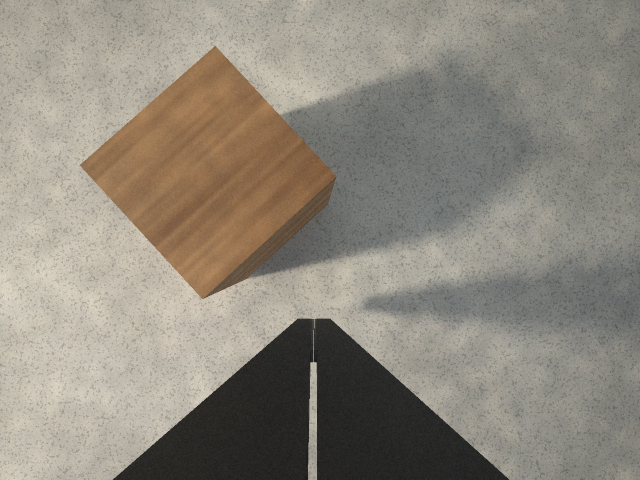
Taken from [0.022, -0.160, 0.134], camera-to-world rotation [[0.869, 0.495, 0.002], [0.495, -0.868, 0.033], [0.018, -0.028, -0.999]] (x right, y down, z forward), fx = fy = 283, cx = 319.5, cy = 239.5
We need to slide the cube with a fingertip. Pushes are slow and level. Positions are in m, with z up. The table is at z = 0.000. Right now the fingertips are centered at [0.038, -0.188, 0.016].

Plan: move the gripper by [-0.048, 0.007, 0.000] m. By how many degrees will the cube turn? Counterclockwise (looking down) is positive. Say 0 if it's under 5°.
-26

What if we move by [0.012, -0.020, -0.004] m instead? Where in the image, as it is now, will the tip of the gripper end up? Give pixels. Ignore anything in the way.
[314, 375]

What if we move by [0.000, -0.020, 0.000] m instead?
[290, 366]
